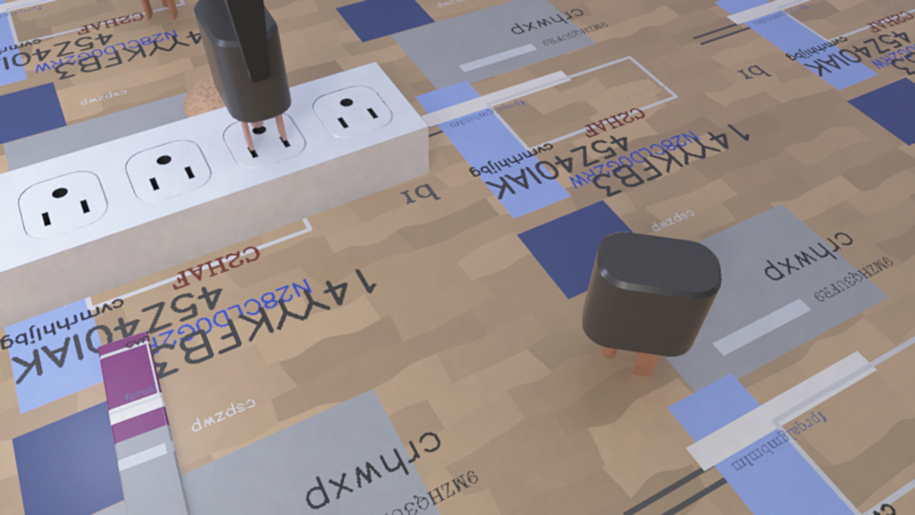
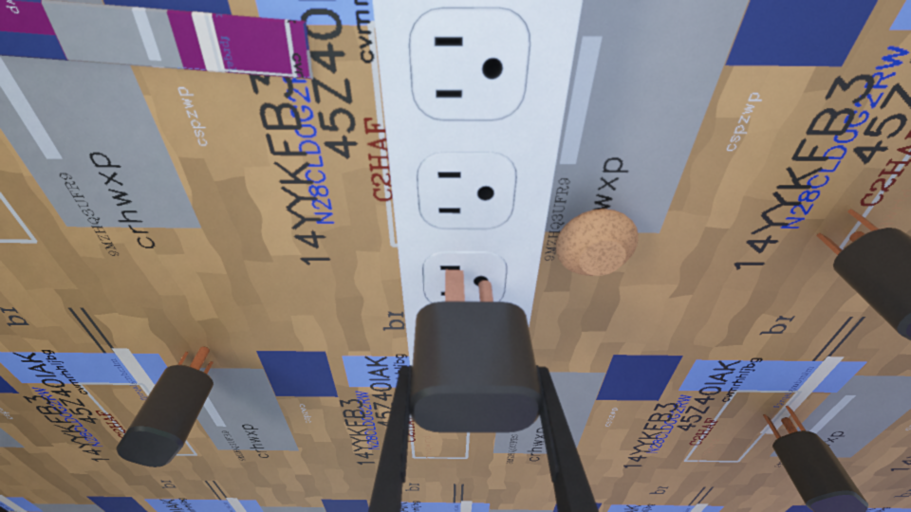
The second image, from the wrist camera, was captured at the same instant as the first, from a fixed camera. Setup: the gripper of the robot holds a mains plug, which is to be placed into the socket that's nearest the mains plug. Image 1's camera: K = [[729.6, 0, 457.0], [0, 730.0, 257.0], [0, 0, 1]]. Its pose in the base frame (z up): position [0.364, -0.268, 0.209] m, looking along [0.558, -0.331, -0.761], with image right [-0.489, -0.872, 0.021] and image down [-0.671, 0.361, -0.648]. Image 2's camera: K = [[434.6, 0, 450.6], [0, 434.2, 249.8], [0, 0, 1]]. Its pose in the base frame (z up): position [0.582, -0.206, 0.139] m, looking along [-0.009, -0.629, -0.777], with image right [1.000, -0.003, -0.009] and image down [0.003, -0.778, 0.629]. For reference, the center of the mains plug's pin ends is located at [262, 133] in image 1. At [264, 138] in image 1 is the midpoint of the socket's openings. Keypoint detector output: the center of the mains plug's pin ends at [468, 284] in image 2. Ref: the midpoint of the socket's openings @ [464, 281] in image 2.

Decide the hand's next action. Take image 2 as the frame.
Move the mains plug 1.4 mm left. Then guide it straight in.
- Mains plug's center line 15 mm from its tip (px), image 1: [254, 101]
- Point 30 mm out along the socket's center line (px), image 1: [249, 72]
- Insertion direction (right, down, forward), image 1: [-0.02, 0.65, 0.76]
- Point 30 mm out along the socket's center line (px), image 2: [465, 348]
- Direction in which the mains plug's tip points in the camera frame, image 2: [-0.01, -0.63, 0.78]
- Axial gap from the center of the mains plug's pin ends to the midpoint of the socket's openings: 1.7 mm
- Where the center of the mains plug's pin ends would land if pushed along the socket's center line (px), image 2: [468, 281]
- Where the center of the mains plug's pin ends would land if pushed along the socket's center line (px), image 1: [263, 136]
